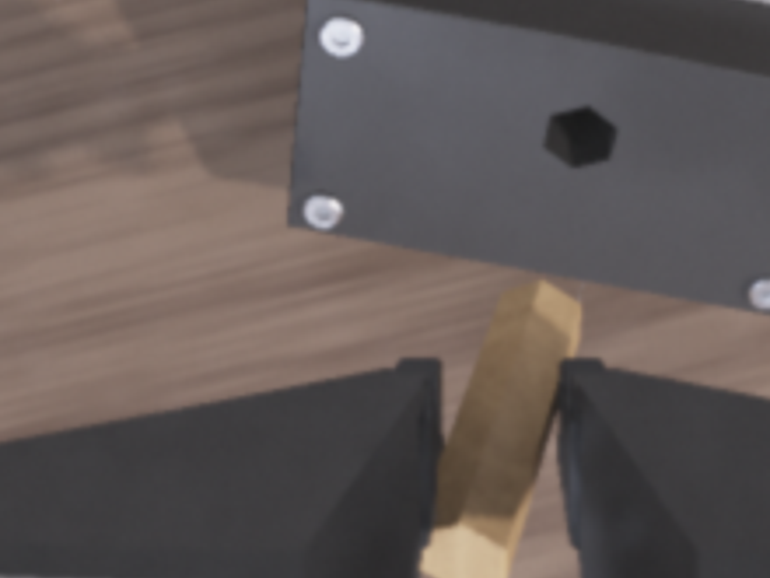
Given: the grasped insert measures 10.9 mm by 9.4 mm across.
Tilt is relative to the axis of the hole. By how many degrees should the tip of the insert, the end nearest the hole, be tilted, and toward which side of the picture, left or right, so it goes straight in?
8.4° to the left
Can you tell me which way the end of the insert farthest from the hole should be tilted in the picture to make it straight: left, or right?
Right
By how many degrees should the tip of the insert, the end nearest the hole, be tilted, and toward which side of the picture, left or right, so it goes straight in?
8.4° to the left
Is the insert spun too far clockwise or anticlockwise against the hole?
anticlockwise
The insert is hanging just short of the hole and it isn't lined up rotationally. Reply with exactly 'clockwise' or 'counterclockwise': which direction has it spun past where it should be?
counterclockwise
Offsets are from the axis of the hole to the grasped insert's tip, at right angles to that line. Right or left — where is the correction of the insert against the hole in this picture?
Right
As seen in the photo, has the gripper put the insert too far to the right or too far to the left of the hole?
It has put it too far to the left.
